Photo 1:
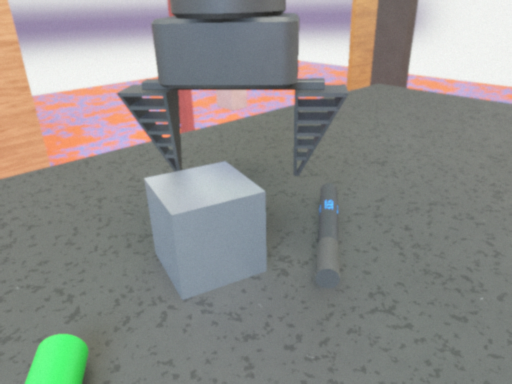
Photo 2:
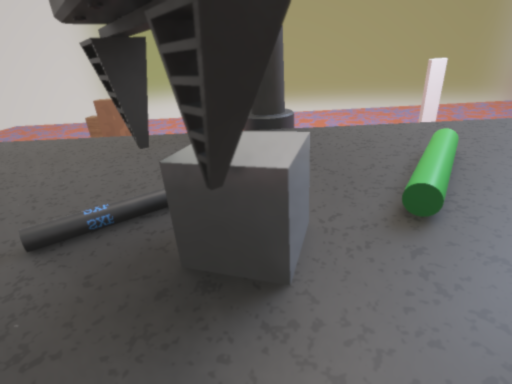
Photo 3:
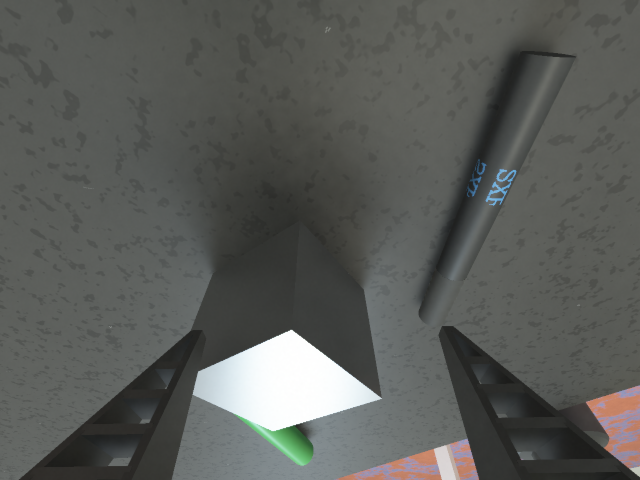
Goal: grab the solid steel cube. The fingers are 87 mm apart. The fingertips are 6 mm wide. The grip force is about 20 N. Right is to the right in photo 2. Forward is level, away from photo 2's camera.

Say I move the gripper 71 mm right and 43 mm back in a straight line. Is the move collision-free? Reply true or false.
false
